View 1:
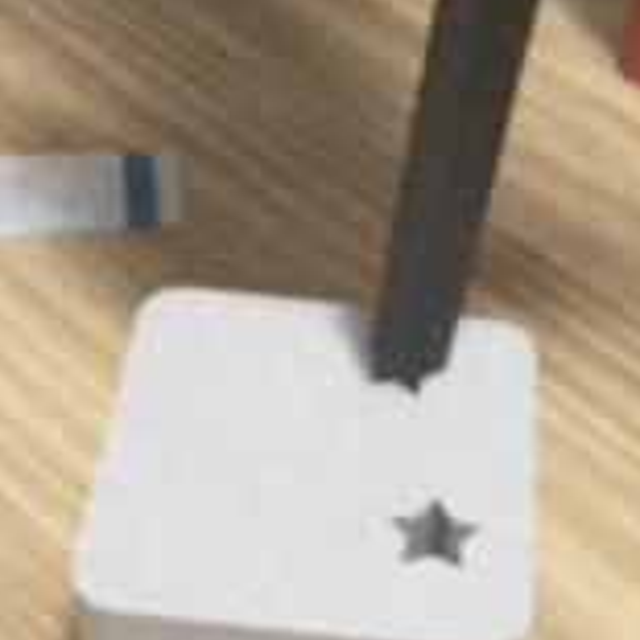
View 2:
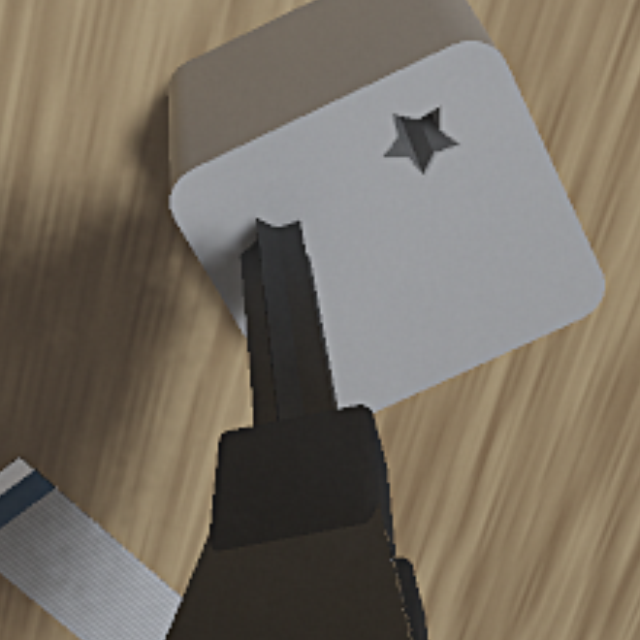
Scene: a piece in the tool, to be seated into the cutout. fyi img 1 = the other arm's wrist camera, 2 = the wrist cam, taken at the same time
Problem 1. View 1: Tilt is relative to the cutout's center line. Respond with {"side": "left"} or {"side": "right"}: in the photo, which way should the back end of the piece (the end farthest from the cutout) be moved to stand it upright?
{"side": "left"}
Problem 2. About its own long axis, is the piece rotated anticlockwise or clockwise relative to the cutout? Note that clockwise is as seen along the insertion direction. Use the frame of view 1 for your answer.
Clockwise
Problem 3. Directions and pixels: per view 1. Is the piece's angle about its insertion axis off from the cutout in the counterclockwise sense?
No.
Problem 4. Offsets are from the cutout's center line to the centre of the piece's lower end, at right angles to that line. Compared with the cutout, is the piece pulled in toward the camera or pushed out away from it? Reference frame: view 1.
Pushed out
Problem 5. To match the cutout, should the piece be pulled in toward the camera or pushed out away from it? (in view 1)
Pulled in
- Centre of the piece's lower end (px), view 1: (403, 369)
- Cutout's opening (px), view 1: (433, 532)
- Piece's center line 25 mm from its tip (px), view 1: (438, 213)
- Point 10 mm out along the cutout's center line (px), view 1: (443, 476)
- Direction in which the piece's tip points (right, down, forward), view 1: [-0.11, 0.58, 0.81]
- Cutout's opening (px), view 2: (419, 140)
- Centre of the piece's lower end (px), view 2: (276, 245)
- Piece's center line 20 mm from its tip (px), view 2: (285, 314)
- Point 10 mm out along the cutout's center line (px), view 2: (433, 172)
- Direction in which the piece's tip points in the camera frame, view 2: [-0.06, -0.31, 0.95]
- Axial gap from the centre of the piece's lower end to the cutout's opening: 0.4 mm
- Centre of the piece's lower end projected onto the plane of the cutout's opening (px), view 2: (275, 243)
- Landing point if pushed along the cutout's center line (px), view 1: (403, 371)
